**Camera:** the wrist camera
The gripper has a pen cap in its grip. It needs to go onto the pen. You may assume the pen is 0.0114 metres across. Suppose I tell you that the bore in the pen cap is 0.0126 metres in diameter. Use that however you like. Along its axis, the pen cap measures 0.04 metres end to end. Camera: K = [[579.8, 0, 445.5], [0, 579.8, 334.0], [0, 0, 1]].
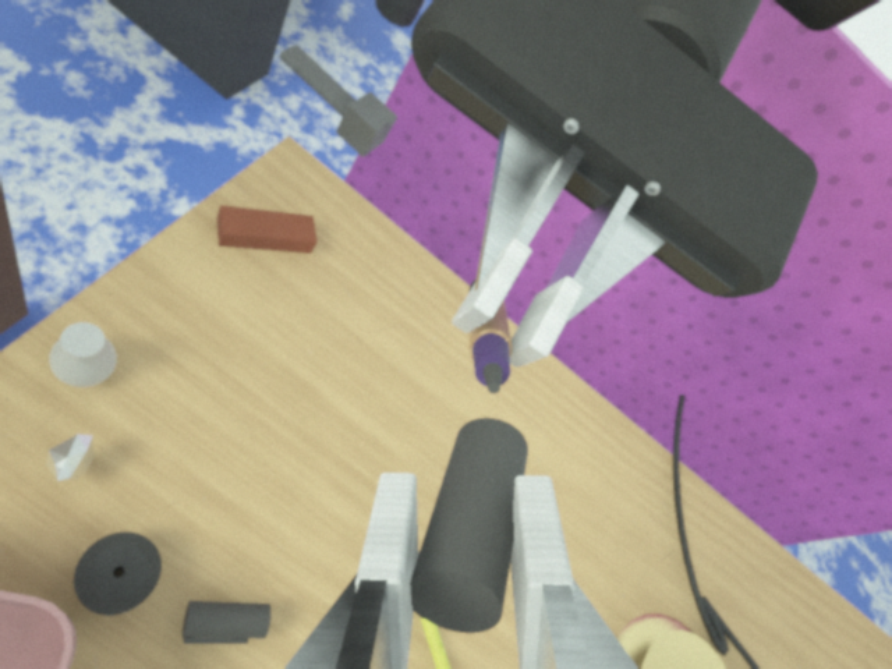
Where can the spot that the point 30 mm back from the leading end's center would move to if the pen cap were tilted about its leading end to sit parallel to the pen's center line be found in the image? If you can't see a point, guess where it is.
(498, 539)

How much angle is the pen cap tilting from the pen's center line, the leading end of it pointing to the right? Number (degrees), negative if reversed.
12

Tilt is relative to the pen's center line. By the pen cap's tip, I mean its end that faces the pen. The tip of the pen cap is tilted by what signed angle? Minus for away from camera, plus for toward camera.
+8°

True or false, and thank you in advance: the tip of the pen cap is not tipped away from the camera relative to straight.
True

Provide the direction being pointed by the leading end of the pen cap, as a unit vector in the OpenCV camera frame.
[0.23, -0.51, 0.83]

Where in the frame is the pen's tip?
(494, 388)

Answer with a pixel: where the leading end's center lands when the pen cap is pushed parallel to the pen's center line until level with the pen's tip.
(488, 388)

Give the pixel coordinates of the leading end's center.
(492, 445)

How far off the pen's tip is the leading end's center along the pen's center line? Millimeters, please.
27.6 mm

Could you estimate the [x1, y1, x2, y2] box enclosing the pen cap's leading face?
[456, 416, 528, 472]
